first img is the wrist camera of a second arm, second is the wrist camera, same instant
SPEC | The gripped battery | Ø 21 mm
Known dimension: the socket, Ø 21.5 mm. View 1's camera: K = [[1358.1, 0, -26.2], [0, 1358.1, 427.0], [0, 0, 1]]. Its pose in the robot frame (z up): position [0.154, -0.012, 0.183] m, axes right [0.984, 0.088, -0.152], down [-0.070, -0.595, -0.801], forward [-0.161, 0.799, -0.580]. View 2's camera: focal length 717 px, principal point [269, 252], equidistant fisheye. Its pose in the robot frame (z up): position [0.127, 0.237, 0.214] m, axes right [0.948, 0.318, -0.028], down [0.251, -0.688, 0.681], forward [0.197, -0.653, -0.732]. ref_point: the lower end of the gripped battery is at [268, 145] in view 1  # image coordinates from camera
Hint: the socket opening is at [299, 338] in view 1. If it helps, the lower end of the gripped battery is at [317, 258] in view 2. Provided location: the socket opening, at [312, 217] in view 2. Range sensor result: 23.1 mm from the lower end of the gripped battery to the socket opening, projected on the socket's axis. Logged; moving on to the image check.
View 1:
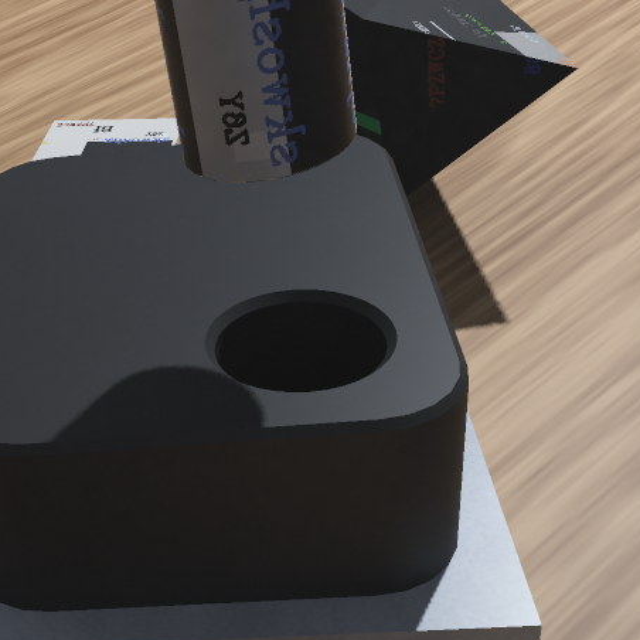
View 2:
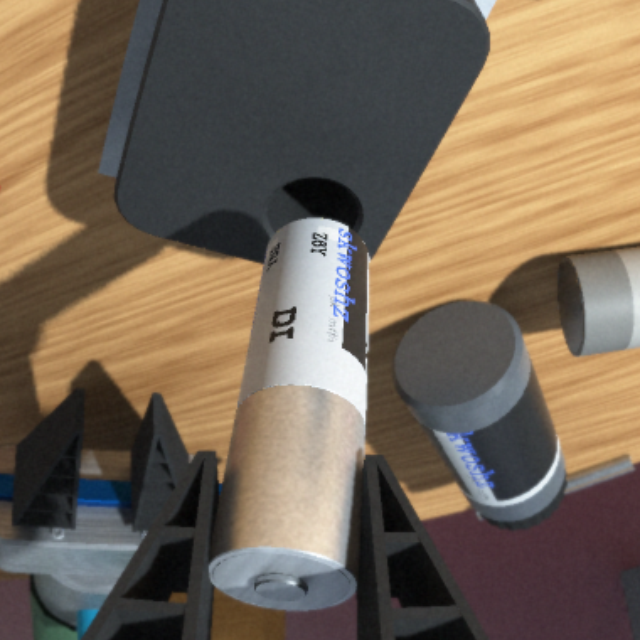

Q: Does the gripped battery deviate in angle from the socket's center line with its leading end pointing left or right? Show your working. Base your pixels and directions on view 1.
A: Leading end at [268, 145]
10 mm back along its center line: [257, 67]
If it were straight, that would be at [266, 67]
The difference has a component of 9.0 px left
At about 8.64 px/mm, that's 9.0 / 8.64 = 1.0 mm
Its rear end leans asin(1.0 / 10) = 6° that way, so its leading end points right
Final answer: right
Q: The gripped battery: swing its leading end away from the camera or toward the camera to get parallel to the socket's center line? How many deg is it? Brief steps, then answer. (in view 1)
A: Leading end at [268, 145]
10 mm back along its center line: [257, 67]
If it were straight, that would be at [266, 67]
The difference has a component of 0.7 px away from the camera
At about 3.3 px/mm, that's 0.7 / 3.3 = 0.2 mm
Its rear end leans asin(0.2 / 10) = 1° that way, so its leading end points toward the camera
Final answer: away, 1 degree
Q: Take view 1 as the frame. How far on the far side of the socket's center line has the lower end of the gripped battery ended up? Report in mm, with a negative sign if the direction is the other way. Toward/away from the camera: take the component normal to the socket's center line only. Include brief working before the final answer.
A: View 1: leading end at [268, 145], socket at [299, 338]
View 2: leading end at [317, 258], socket at [312, 217]
Let g be the gap along the axis, d the offset away from view 1's camera, and s the offset to the right in view 1
s ≈ -3.2 mm
In view 1 it looks 23.8 mm out along the axis: 0.84 g + 0.55 d + 0.01 s = 23.8
In view 2 it looks 8.3 mm out along the axis: 0.64 g - 0.68 d + 0.34 s = 8.3
Solving: g = 23.1 mm, d = 8.0 mm
Final answer: 8.0
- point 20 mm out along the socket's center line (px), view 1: [297, 197]
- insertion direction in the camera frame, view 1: [0.15, 0.80, 0.58]
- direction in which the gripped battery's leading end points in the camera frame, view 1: [0.25, 0.81, 0.54]
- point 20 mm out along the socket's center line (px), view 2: [314, 277]
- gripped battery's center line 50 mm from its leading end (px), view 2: [295, 466]
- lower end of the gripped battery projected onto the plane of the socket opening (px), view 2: [315, 188]
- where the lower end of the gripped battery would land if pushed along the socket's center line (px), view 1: [273, 305]
